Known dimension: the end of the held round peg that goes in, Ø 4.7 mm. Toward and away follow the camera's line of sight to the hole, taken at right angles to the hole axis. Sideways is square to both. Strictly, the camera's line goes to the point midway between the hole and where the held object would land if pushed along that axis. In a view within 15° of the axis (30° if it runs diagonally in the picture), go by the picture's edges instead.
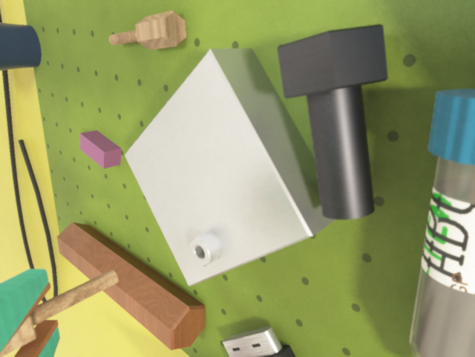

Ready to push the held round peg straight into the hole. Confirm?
Not yet. Shift the held round peg 0.0059 m toward the bottom of the picture and 0.0086 m to the near side. Then push it straight in.
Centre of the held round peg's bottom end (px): (114, 276)
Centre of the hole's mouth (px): (199, 252)
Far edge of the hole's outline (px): (195, 254)
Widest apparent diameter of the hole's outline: 15 px
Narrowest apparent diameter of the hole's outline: 8 px
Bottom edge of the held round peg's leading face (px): (117, 282)
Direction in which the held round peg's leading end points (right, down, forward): [0.66, -0.26, 0.71]
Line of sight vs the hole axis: 55.1 degrees
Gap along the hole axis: 0.0280 m
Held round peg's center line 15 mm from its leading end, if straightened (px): (68, 298)
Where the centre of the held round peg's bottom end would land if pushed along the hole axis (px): (180, 243)
